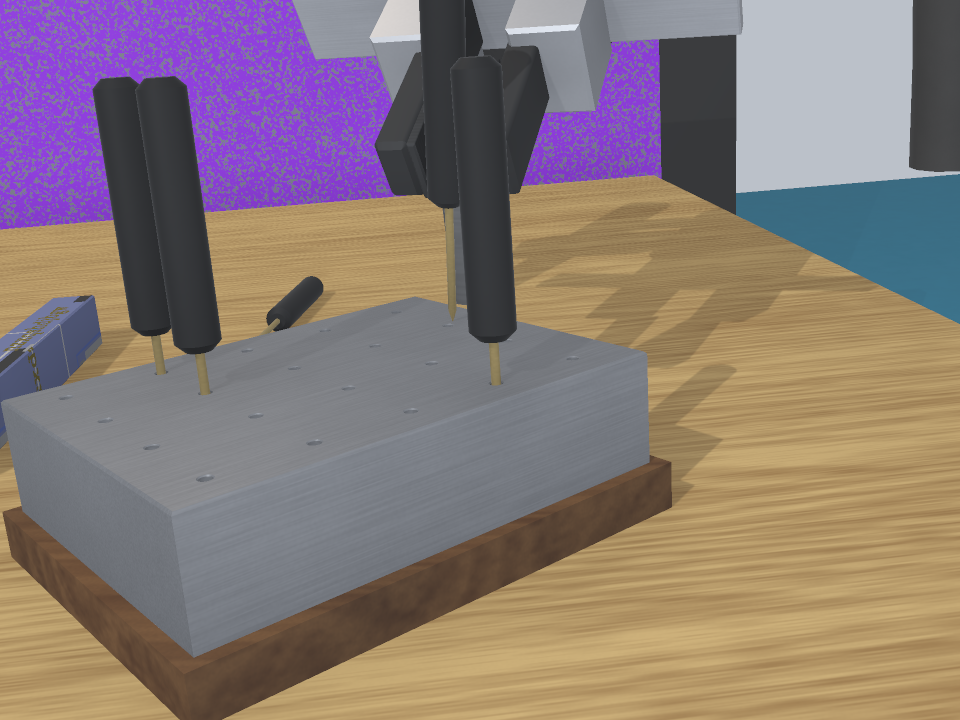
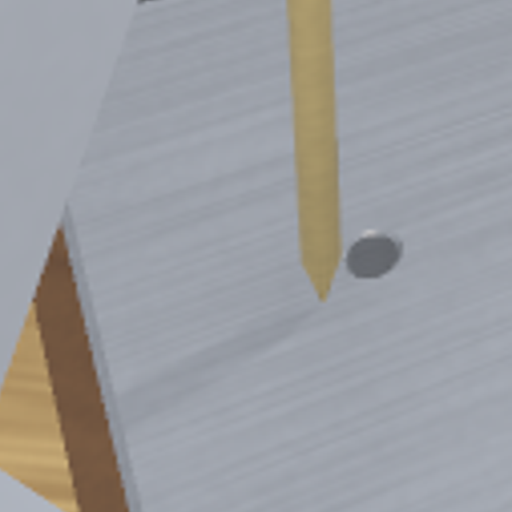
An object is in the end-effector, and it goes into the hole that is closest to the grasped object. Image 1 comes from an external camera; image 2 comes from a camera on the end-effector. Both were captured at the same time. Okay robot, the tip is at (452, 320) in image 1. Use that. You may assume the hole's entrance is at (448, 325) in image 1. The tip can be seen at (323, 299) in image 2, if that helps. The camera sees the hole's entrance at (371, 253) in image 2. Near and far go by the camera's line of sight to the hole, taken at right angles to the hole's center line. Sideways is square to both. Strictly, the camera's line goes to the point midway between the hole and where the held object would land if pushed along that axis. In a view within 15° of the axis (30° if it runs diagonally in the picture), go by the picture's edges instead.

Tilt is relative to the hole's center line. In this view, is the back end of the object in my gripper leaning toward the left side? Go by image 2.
No
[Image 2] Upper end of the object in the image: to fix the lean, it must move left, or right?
left
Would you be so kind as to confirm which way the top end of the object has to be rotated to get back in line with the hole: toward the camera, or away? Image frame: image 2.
Toward
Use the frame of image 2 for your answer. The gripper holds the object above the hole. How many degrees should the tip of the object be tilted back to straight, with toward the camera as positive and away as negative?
-13°
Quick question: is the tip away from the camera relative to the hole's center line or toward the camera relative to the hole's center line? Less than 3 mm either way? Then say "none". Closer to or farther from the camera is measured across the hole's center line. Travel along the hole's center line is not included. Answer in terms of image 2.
none
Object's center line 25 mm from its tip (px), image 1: (449, 231)
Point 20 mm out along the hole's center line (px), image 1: (442, 247)
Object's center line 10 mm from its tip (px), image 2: (316, 155)
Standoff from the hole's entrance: 0.2 mm
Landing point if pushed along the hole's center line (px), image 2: (323, 301)
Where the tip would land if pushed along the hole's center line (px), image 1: (452, 321)
